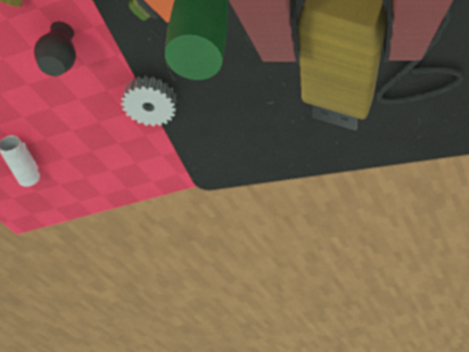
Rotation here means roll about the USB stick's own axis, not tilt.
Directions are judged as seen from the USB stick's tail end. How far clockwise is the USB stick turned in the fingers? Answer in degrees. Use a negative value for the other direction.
17
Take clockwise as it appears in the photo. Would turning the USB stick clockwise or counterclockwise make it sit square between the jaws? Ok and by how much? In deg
counterclockwise, 17 deg
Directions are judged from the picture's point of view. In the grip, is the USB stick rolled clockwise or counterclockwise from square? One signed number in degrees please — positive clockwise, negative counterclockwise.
17
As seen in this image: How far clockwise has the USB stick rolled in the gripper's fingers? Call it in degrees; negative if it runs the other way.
17
